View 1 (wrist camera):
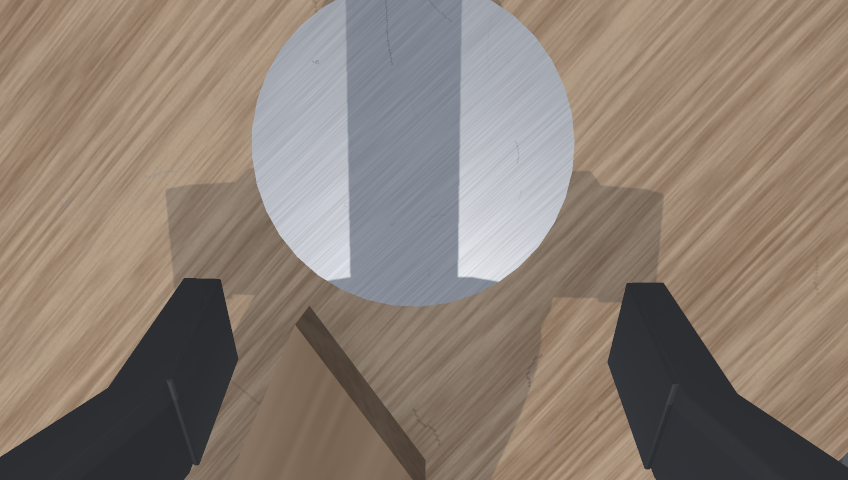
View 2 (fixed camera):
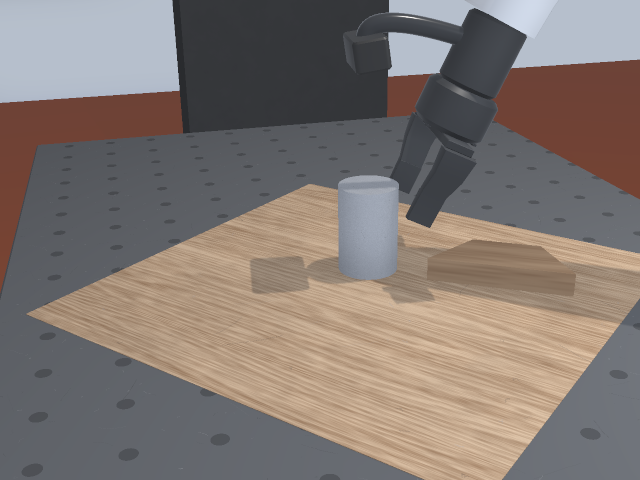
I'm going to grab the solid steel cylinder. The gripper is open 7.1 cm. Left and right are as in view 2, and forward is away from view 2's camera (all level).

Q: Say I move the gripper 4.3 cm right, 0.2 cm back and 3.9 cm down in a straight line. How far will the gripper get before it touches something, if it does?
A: About 4.5 cm
